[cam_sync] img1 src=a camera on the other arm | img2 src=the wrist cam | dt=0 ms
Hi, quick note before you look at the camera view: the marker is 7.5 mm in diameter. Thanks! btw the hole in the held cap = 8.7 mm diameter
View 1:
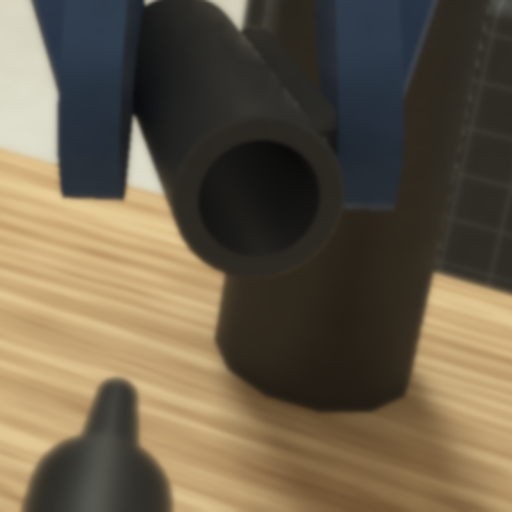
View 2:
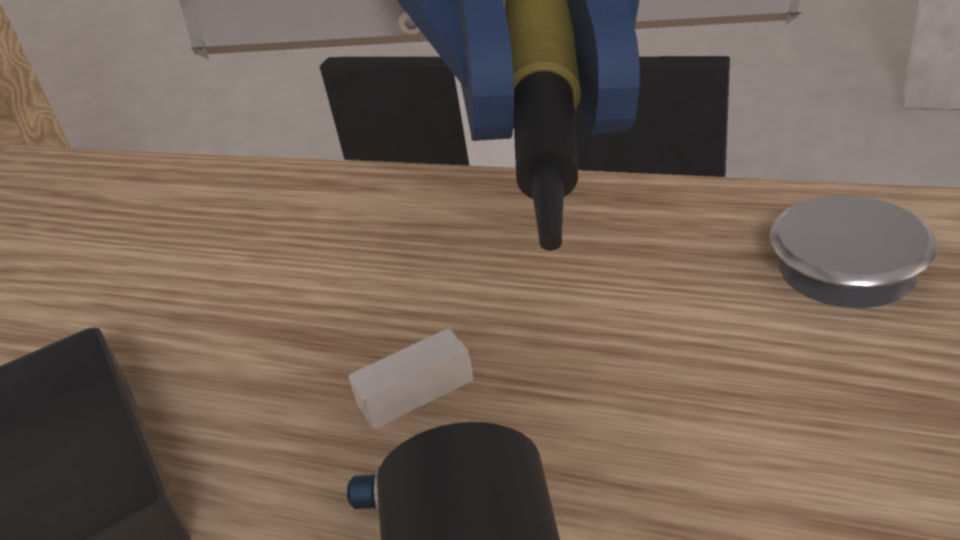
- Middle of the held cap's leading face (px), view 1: (259, 198)
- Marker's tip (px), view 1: (117, 396)
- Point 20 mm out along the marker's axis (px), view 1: (139, 259)
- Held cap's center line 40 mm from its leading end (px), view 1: (180, 58)
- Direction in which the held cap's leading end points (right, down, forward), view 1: [0.06, 0.23, -0.97]
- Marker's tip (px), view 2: (550, 242)
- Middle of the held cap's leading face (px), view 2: (459, 469)
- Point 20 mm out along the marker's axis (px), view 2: (559, 405)
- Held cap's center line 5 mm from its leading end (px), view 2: (468, 530)
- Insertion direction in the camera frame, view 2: [0.02, -0.69, 0.72]
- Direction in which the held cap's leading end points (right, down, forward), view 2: [-0.15, -0.68, 0.72]
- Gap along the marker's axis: 27.5 mm
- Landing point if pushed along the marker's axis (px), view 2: (470, 227)
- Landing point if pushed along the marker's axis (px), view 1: (268, 370)
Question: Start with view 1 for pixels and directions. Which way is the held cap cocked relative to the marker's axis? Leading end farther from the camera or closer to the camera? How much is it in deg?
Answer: 0 degrees
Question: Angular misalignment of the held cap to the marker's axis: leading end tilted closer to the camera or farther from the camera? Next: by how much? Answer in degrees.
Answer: 0 degrees
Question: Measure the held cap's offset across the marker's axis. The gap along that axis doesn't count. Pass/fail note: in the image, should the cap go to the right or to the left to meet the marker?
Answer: To the left
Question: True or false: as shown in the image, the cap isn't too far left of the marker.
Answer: True
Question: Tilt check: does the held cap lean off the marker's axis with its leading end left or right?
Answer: Right
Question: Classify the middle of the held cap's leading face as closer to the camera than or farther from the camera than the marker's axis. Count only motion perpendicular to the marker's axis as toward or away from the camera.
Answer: Closer
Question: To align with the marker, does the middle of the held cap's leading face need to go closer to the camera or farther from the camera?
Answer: Farther
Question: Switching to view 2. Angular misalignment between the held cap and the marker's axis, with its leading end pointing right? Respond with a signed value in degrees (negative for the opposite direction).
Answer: -10
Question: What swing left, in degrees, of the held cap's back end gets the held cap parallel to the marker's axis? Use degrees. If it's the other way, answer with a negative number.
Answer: 10
